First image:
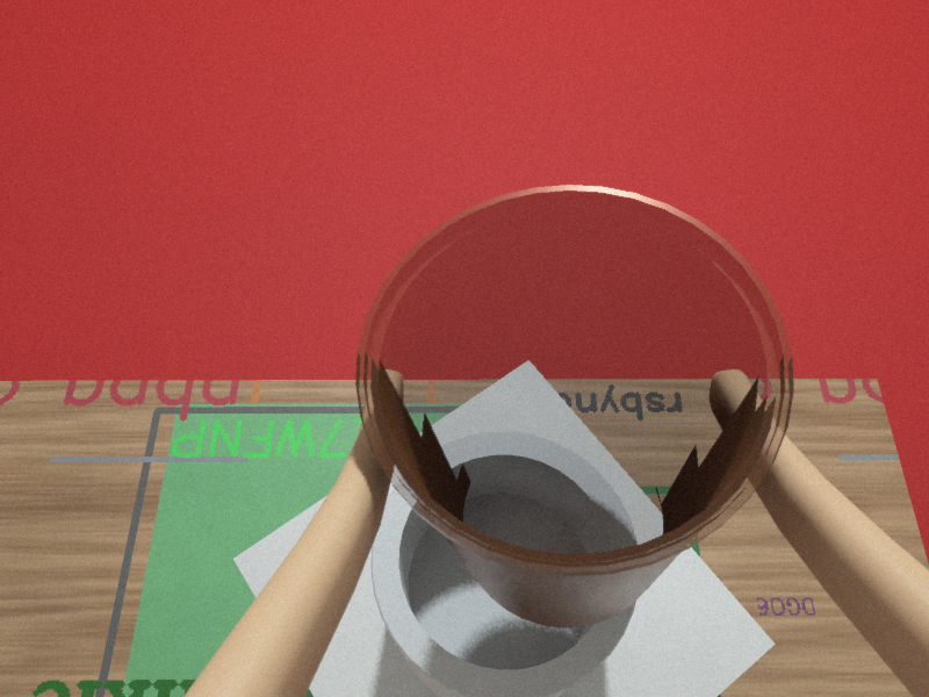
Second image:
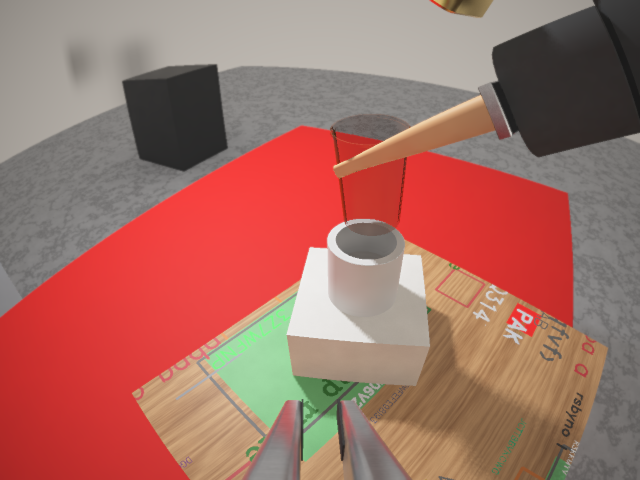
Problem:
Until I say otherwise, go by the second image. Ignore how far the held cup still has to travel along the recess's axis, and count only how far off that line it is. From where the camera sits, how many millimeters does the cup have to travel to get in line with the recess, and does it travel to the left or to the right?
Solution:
3.0 mm, to the left
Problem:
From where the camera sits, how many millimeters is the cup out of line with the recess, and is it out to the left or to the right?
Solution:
3.0 mm, to the right
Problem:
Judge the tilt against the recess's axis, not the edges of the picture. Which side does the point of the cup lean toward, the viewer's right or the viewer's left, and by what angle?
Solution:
The viewer's right, 3°
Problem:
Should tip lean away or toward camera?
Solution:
toward
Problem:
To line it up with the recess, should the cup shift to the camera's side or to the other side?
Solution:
the camera's side
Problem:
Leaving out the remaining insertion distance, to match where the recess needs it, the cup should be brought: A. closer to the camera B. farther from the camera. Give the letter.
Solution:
A
